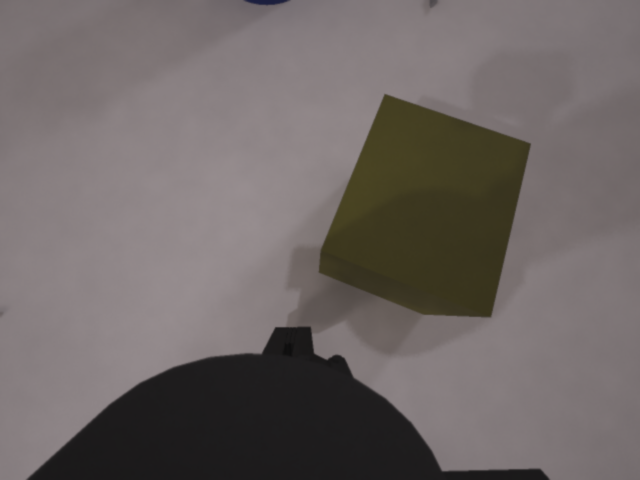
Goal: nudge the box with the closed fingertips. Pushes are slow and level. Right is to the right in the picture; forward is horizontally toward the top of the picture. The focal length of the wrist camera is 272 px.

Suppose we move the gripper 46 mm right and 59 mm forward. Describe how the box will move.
It slides, and turns clockwise by about 10° (seen from above).
